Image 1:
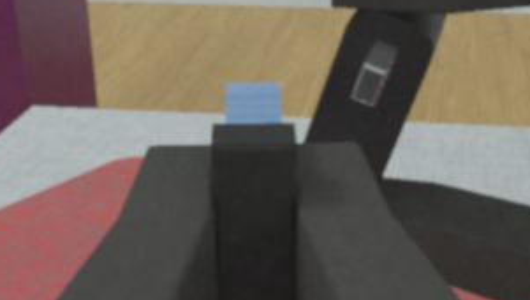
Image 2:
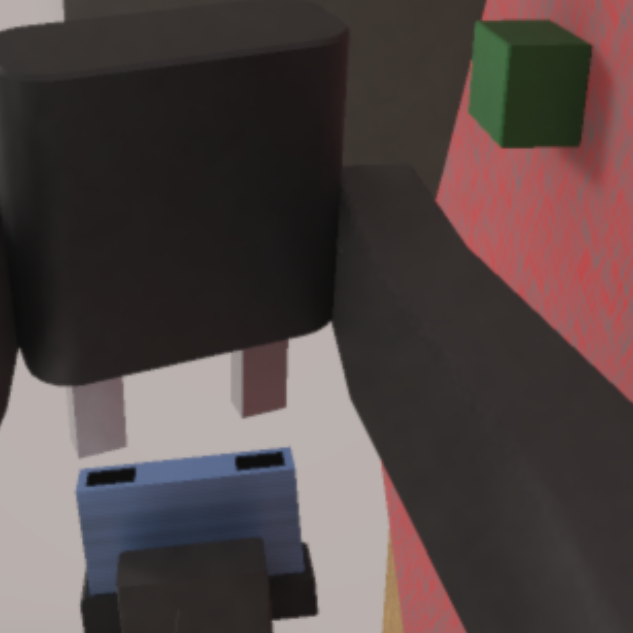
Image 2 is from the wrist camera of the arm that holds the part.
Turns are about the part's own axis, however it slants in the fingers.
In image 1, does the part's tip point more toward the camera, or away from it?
Toward

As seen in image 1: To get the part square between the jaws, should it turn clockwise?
No
